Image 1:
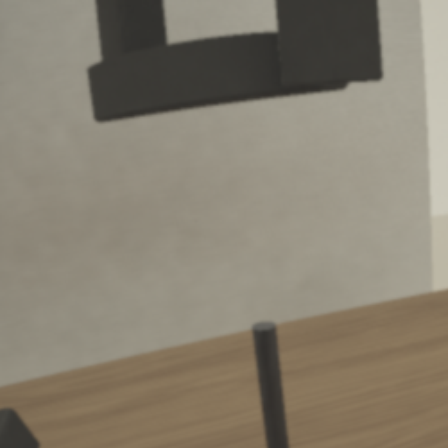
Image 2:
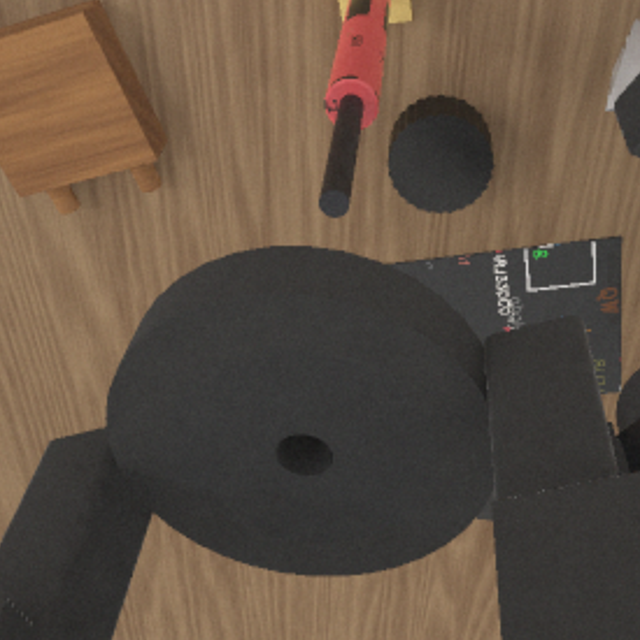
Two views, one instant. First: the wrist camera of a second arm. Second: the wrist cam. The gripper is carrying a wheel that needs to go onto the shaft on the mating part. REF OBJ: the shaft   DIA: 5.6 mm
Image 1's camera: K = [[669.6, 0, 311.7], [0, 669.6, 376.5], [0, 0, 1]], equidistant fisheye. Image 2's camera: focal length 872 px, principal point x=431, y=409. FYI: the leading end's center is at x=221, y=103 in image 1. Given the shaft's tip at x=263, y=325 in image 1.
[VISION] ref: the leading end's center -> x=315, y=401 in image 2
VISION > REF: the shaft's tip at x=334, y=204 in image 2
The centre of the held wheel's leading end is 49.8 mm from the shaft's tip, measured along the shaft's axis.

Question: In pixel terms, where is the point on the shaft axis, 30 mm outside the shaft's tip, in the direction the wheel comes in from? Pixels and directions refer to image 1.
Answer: x=249, y=193
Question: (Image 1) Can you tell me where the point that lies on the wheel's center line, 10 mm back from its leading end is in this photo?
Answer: x=215, y=55
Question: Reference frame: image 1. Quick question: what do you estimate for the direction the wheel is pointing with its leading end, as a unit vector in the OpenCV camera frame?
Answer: [0.10, 0.91, 0.40]
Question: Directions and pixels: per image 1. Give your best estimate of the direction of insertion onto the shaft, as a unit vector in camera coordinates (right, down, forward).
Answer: [0.08, 0.90, 0.42]
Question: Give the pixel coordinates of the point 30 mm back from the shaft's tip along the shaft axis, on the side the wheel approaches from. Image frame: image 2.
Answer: x=317, y=295
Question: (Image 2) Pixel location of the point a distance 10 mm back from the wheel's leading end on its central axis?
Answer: x=305, y=450
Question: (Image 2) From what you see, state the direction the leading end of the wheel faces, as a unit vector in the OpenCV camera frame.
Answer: [0.04, -0.66, 0.75]
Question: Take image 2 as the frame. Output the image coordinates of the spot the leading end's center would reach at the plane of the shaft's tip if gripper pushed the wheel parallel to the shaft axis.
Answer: x=342, y=226
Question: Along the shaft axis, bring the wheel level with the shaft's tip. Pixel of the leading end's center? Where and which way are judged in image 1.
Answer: x=246, y=332
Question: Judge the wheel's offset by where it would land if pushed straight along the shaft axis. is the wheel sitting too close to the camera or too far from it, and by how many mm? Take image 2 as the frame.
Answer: too far from the camera, 4 mm
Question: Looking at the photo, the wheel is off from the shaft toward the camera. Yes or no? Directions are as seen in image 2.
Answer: No
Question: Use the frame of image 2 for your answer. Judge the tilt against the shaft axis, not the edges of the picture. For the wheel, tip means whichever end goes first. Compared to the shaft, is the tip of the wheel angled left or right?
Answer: Right.
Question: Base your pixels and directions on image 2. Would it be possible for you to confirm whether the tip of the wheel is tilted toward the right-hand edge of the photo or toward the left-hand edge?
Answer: It is tilted toward the right-hand edge.
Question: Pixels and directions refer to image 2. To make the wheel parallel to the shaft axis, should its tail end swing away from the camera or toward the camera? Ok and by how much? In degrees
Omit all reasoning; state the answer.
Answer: Toward, 1°
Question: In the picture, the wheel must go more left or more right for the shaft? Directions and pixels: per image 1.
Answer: More right
